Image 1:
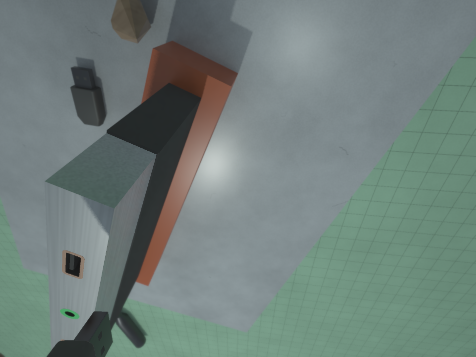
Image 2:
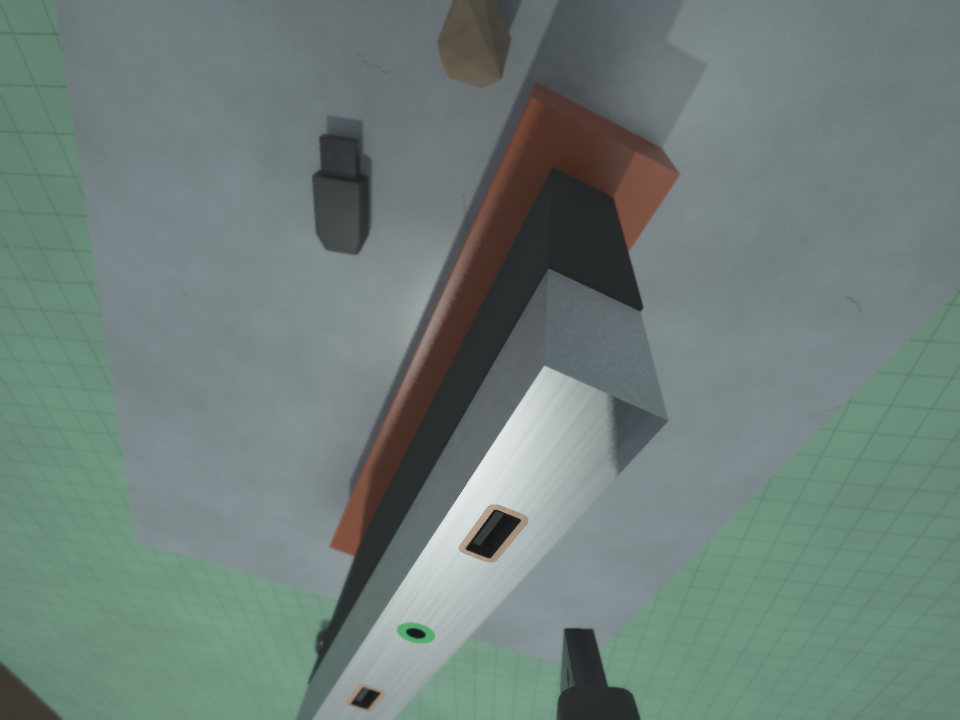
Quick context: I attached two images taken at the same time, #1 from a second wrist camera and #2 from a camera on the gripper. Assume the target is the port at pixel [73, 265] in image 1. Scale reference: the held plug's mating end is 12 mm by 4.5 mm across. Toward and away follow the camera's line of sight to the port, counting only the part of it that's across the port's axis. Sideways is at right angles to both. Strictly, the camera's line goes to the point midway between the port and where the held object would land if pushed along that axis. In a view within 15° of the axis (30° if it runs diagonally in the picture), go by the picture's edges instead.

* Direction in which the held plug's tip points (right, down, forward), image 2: [0.01, -0.28, 0.96]
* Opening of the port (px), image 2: (492,534)
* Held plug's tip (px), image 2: (576,658)
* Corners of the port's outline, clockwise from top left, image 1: (66,252), (81,257), (79,277), (65,272)

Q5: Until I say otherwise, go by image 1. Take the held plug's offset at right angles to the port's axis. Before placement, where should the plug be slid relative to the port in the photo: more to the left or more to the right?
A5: It should be slid more to the left.
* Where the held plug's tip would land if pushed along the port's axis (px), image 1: (123,290)

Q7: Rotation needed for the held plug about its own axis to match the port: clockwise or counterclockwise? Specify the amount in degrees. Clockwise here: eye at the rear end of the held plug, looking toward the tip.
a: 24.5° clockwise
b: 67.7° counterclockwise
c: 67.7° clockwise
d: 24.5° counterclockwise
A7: a
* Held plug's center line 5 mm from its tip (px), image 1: (94,341)
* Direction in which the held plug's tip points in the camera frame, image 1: [0.01, -0.28, 0.96]
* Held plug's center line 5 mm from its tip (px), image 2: (582,687)
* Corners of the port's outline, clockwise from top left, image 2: (494,508), (522,519), (490,559), (464,549)
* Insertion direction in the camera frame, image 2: [0.13, -0.57, 0.81]
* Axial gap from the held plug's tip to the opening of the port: 12.3 mm

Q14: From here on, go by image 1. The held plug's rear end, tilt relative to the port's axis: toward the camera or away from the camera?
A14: Toward

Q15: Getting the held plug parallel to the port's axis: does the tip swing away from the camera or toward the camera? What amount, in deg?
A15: Toward, 19.0°

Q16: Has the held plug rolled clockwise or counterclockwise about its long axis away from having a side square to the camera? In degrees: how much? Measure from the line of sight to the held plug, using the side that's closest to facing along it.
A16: Counterclockwise, 32.0°
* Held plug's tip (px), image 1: (103,326)

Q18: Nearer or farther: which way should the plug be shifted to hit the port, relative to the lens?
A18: Nearer

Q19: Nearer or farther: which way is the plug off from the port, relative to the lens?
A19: Farther
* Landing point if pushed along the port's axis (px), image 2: (574,584)
